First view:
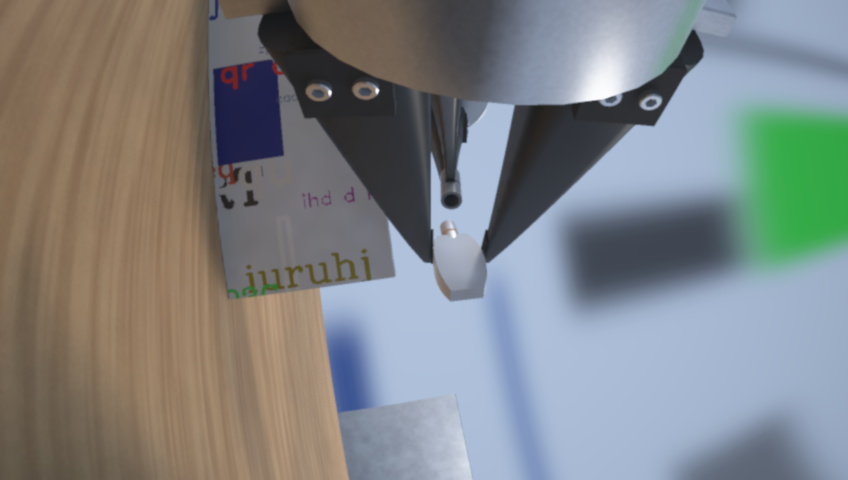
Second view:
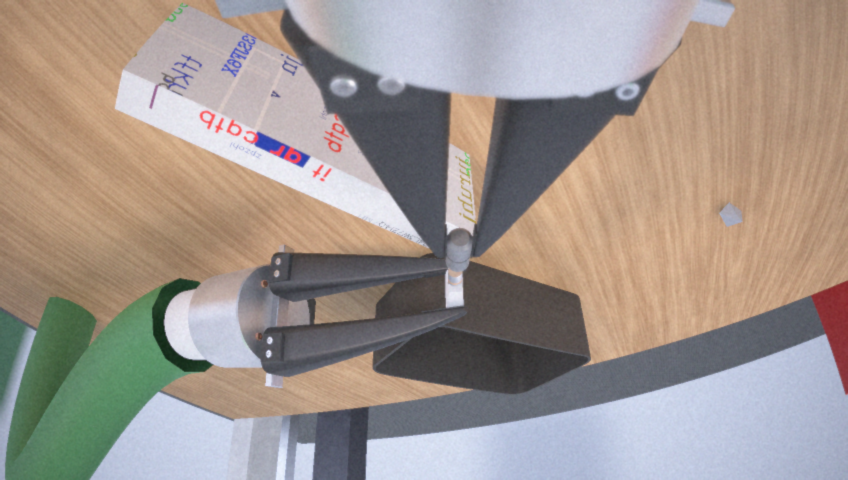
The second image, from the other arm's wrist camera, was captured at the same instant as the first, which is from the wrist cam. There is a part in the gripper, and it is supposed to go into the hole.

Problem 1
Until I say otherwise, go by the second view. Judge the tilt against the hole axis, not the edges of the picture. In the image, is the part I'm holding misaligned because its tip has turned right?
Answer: No

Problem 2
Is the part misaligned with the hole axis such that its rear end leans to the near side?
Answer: yes

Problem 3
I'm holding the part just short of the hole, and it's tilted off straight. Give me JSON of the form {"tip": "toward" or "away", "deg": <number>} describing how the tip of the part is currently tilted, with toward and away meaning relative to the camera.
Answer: {"tip": "away", "deg": 9.0}

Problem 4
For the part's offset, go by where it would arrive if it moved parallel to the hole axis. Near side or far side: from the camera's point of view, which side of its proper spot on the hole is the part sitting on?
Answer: Far side

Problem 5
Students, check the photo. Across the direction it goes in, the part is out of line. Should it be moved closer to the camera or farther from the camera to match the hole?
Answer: Closer

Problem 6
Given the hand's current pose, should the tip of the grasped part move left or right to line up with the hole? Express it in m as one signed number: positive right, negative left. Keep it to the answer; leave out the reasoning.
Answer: 0.0004
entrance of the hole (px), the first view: (451, 200)
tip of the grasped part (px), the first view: (447, 226)
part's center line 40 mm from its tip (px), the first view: (467, 293)
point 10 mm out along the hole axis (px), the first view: (452, 213)
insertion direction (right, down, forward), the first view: [0.02, -0.63, 0.77]
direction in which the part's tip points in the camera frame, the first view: [-0.14, -0.63, 0.76]
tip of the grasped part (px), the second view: (455, 271)
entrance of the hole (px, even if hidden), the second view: (457, 260)
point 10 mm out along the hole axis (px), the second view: (456, 268)
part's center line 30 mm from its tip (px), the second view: (454, 298)
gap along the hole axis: 0.0194 m
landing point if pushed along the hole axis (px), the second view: (457, 255)
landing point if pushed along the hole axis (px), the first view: (446, 200)
